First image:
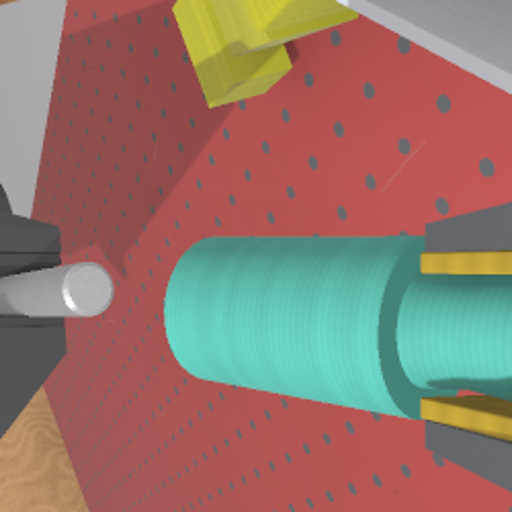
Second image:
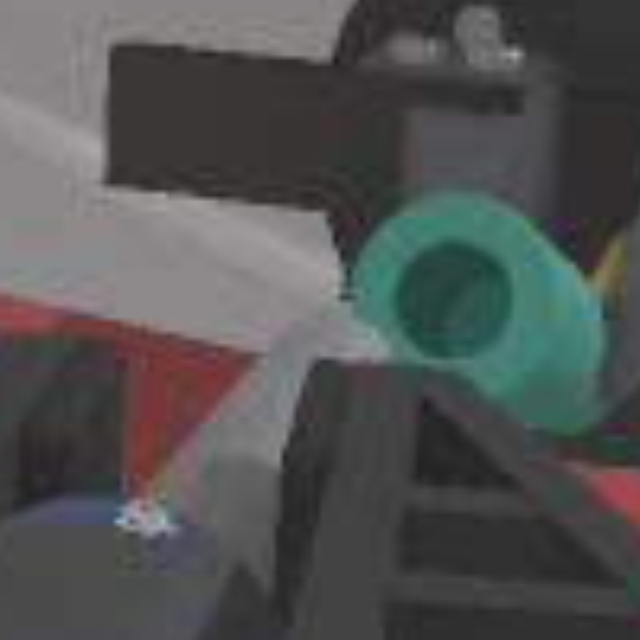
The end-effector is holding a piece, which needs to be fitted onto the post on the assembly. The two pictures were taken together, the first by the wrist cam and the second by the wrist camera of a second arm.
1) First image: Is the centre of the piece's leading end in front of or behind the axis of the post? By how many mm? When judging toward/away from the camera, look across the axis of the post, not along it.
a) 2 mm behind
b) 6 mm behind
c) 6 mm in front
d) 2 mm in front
a

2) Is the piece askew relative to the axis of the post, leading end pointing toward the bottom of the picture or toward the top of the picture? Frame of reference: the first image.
up

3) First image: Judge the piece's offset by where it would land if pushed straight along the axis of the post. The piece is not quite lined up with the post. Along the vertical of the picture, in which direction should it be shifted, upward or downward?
Upward

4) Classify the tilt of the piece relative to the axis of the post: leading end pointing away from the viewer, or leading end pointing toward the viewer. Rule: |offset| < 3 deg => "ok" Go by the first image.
toward

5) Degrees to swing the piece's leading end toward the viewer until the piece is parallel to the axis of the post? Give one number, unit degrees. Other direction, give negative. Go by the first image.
-20
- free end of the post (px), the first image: (90, 288)
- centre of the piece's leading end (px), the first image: (213, 308)
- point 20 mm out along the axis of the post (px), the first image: (148, 283)
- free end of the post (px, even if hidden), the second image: (333, 373)
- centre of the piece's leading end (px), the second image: (453, 299)
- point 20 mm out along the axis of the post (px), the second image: (386, 302)
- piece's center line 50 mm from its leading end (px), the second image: (557, 373)
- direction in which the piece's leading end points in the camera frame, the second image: [-0.22, -0.24, -0.95]
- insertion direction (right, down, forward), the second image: [-0.17, 0.11, -0.98]
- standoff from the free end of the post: 32 mm
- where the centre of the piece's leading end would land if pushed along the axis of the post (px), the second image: (382, 411)
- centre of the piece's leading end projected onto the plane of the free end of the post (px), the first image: (103, 310)

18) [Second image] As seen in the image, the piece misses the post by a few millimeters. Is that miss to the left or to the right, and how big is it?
To the right, 3 mm

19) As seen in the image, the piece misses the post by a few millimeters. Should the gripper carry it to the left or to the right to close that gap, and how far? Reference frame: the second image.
To the left, 3 mm

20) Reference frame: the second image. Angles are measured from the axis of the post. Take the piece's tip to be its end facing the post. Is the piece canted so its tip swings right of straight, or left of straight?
Left
